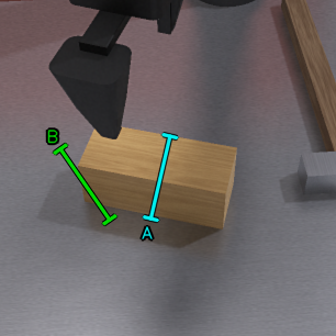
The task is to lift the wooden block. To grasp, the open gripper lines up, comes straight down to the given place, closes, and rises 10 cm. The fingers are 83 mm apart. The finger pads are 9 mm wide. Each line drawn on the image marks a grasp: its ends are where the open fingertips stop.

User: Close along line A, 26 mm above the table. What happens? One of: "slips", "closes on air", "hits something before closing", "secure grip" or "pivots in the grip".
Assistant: secure grip
